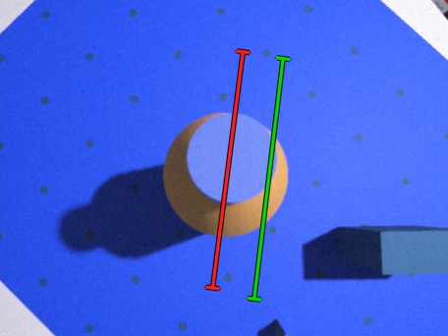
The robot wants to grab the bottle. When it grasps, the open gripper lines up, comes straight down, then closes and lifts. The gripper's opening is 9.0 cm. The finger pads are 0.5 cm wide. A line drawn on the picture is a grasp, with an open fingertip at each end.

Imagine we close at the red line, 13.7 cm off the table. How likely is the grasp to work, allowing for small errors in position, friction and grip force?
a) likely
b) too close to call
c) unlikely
a
